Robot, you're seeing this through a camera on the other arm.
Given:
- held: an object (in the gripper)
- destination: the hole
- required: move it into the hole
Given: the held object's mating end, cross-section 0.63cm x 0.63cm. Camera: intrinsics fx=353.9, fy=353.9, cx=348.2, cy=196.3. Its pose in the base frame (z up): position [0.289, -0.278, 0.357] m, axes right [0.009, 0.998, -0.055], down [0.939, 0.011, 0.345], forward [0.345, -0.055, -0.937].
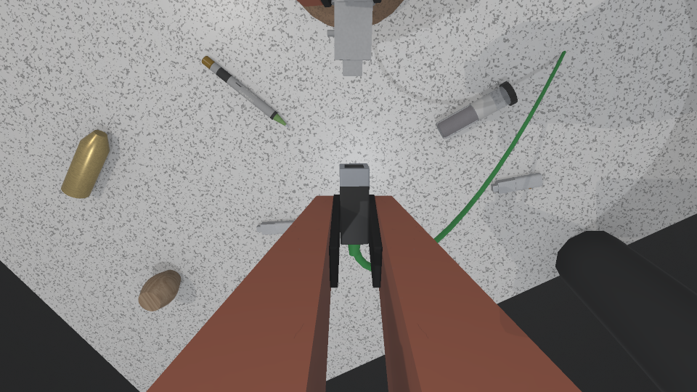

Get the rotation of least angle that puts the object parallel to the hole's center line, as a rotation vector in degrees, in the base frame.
[0, -4, 1]
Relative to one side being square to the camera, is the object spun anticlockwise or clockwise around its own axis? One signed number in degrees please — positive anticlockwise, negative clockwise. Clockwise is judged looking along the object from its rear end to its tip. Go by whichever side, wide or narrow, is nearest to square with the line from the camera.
1.8
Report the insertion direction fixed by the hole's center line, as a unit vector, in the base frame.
[1.00, 0.00, 0.07]
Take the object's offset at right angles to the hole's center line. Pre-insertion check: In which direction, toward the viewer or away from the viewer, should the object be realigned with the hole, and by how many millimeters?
Toward the viewer, 3.2 mm
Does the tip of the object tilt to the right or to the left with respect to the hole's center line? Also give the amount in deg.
Left, 1.0 deg
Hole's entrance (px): (354, 166)
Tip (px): (352, 75)
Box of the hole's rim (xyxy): [344, 164, 364, 168]
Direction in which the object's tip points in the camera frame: [-0.01, 0.94, 0.34]
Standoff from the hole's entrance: 29.7 mm
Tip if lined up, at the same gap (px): (353, 75)
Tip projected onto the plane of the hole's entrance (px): (352, 164)
